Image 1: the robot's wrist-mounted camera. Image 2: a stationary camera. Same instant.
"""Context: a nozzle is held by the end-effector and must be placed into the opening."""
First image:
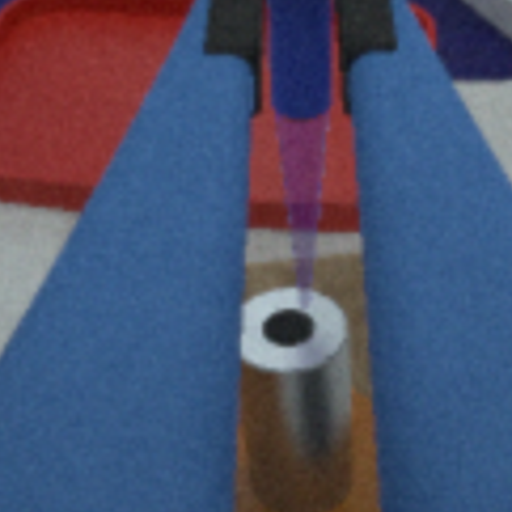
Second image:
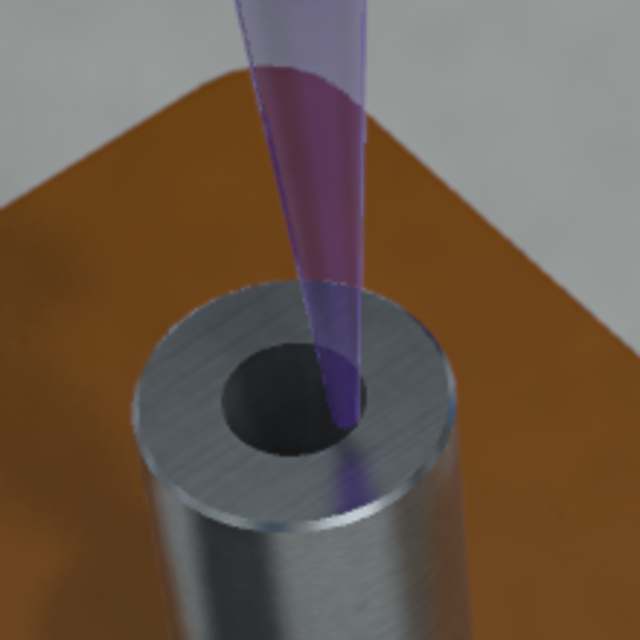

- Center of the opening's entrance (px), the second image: (294, 399)
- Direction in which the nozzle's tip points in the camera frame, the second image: [-0.01, 0.53, 0.85]
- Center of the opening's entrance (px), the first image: (288, 327)
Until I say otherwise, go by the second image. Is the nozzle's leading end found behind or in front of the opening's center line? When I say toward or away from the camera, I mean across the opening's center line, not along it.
In front
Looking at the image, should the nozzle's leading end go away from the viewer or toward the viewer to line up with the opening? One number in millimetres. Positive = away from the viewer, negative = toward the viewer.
3.0
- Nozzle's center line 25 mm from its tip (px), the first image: (303, 192)
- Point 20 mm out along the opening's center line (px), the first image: (280, 240)
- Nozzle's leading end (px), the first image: (304, 306)
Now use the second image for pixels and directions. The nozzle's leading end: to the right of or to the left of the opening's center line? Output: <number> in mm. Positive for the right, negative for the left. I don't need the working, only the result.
2.7
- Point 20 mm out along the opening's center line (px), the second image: (265, 160)
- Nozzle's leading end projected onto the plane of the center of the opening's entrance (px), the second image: (347, 435)
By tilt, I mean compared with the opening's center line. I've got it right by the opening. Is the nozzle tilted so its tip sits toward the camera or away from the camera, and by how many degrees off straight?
Tip away from the camera, 2°
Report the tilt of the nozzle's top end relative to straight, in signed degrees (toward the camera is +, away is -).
+2°
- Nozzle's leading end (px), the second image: (345, 418)
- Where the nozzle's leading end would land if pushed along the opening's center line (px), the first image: (305, 312)
